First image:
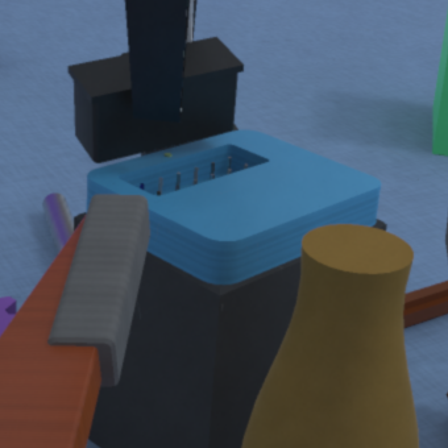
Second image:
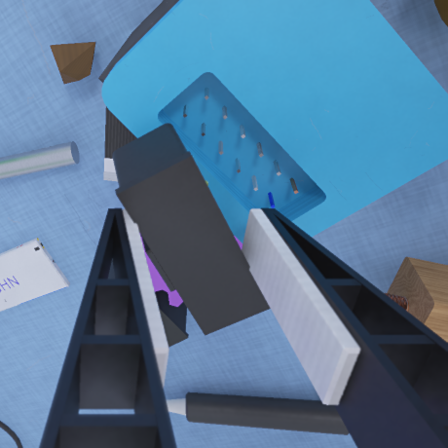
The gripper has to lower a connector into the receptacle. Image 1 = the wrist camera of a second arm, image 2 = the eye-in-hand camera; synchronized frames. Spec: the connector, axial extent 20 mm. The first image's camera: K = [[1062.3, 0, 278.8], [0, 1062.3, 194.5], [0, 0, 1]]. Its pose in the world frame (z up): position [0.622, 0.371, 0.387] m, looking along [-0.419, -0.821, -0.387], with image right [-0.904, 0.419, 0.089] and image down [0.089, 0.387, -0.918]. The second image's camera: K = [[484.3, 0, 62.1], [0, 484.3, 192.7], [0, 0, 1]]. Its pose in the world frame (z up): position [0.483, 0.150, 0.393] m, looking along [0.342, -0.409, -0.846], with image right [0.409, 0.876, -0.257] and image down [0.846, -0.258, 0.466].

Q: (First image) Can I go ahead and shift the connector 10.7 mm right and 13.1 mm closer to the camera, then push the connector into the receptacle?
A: Not yet. Tilt the connector's tail end 14.9° farther from the camera, pivoting on its leading end. Roll it 16.7° counterclockwise, as seen from its tail end. Then make that move, and slide it straight in.
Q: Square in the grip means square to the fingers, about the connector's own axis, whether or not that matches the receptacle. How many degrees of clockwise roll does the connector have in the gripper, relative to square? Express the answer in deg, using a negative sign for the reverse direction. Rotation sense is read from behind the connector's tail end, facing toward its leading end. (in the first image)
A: -31.2
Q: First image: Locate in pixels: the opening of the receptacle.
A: (196, 168)
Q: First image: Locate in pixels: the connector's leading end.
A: (155, 132)
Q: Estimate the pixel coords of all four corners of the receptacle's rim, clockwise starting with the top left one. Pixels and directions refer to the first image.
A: (114, 176), (230, 143), (272, 160), (156, 196)
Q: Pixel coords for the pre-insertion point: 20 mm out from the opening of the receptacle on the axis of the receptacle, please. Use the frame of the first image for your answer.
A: (201, 91)
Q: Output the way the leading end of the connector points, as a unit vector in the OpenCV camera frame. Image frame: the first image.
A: [-0.09, 0.79, 0.61]
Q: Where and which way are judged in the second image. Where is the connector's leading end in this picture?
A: (177, 204)
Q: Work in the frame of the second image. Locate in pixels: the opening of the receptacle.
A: (241, 156)
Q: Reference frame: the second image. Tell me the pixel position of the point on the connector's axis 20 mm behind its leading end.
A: (199, 254)
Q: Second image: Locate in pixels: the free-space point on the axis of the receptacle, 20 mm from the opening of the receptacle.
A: (247, 200)
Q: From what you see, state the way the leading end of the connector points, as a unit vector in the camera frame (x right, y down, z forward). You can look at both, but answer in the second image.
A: [0.00, -0.48, 0.88]
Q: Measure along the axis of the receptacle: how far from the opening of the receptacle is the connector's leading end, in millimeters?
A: 4.0 mm
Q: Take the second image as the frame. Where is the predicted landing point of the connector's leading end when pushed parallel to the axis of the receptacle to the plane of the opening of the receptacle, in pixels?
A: (178, 195)
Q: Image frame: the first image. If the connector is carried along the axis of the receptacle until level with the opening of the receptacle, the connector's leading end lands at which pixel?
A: (154, 147)
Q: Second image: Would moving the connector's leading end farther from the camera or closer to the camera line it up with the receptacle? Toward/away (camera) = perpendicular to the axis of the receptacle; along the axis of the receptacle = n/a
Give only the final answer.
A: closer
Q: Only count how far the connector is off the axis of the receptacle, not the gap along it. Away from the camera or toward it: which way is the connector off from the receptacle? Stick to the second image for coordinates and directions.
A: away
